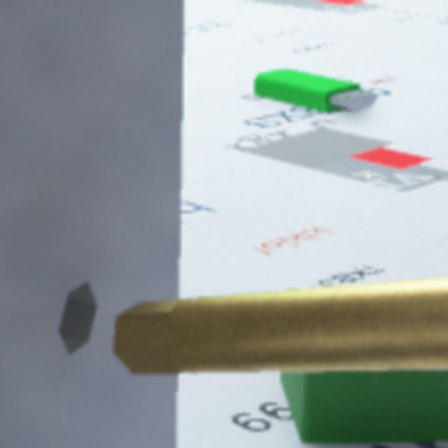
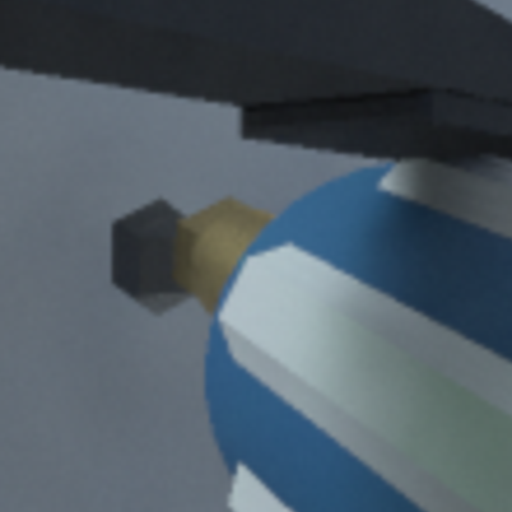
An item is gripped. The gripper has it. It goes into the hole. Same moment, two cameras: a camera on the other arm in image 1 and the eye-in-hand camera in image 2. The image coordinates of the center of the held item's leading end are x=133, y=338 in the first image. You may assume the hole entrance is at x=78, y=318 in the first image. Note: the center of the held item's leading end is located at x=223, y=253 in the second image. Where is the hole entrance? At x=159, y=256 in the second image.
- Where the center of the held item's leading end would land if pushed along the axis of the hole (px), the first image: x=78, y=328
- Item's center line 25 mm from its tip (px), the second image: x=295, y=297
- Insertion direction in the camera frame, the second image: [-0.67, 0.00, 0.74]

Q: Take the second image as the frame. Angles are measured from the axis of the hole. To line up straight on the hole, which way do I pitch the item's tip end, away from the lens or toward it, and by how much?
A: Toward the lens, 19°

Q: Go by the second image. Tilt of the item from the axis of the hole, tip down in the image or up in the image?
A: Up

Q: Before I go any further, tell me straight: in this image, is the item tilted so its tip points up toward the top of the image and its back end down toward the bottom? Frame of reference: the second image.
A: Yes
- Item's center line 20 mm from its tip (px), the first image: x=254, y=332

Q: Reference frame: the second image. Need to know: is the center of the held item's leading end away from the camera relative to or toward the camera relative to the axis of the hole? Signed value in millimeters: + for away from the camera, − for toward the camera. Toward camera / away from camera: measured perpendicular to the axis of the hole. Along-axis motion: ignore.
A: 1.4

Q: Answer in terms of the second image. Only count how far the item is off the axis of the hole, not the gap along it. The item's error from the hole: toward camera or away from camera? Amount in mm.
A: Away from camera, 1.4 mm.
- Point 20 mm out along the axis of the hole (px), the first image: x=215, y=344

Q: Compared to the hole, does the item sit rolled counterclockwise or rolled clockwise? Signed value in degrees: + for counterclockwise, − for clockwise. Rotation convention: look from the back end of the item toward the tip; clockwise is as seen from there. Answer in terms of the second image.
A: 2
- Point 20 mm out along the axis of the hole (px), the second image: x=282, y=243
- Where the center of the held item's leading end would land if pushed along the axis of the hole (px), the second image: x=174, y=258
